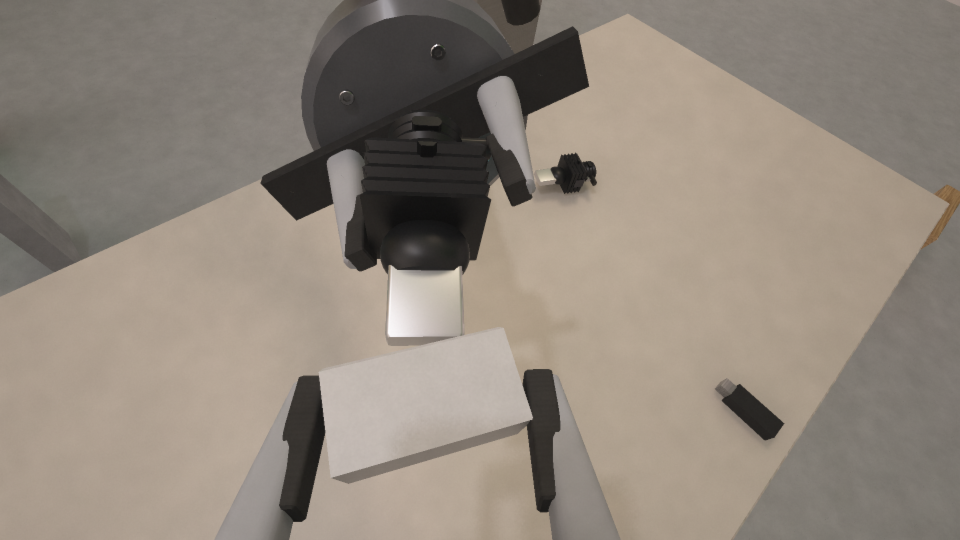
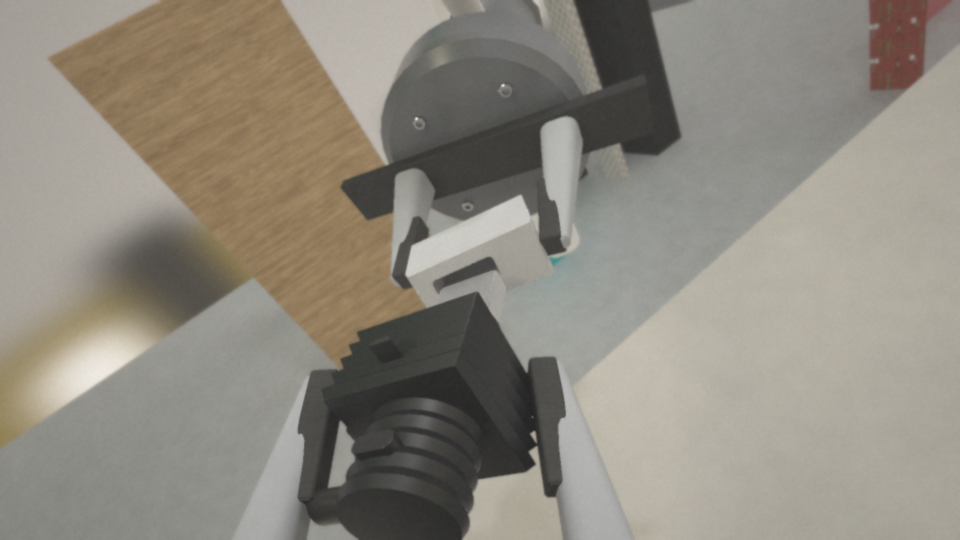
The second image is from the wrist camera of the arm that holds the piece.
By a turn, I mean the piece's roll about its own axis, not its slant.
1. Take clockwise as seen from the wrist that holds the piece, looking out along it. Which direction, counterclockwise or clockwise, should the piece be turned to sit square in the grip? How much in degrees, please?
Clockwise, 26 degrees
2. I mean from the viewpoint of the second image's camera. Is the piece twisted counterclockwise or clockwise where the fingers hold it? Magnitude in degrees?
Counterclockwise, 26 degrees
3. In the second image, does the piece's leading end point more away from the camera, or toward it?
Away
